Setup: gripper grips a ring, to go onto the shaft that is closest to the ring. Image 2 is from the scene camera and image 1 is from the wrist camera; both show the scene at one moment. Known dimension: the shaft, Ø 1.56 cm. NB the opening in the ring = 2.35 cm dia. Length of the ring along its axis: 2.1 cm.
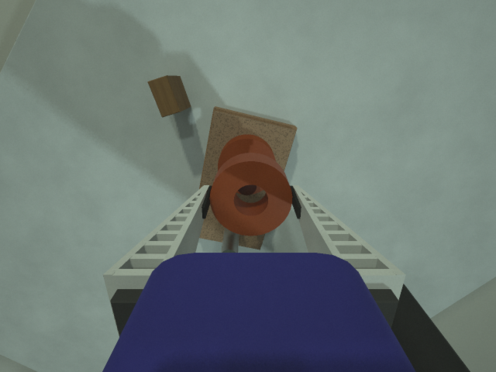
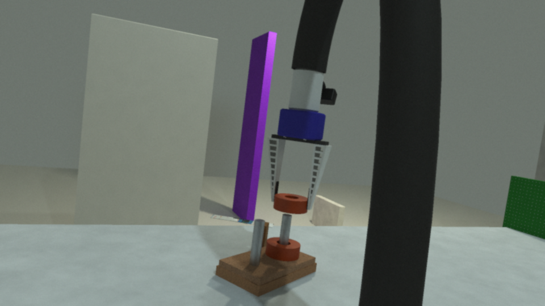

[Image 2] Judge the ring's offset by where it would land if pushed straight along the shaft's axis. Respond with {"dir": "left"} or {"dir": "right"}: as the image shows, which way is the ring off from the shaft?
{"dir": "right"}
